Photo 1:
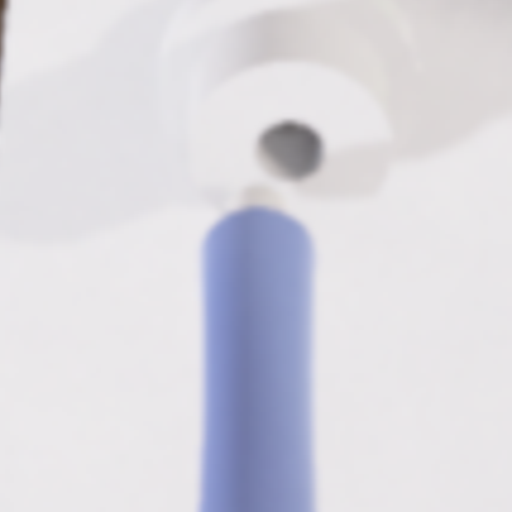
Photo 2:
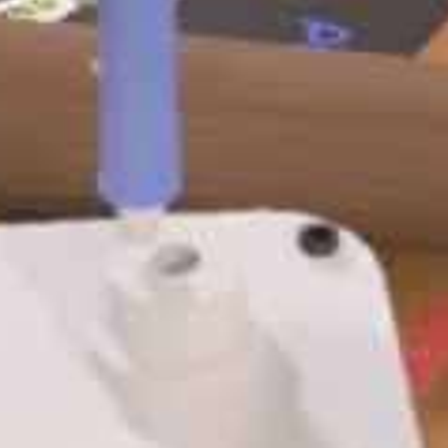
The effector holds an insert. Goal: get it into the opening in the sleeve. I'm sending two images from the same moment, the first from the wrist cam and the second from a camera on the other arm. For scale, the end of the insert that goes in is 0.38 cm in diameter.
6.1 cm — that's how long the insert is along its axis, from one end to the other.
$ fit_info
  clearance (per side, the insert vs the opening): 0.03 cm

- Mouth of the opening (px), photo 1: (290, 151)
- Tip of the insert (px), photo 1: (257, 203)
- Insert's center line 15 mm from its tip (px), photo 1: (257, 348)
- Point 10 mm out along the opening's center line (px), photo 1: (291, 242)
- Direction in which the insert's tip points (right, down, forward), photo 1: [0.00, -0.54, 0.84]
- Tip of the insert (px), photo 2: (141, 236)
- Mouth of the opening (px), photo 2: (176, 259)
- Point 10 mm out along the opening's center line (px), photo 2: (175, 169)
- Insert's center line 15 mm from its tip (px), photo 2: (138, 98)
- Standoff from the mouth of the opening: 1.6 mm
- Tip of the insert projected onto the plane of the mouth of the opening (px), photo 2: (141, 249)
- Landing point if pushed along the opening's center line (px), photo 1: (257, 189)
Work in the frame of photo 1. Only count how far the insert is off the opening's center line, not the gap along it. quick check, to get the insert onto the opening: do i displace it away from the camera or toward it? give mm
toward the camera, 2.7 mm
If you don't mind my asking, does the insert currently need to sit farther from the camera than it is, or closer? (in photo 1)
closer
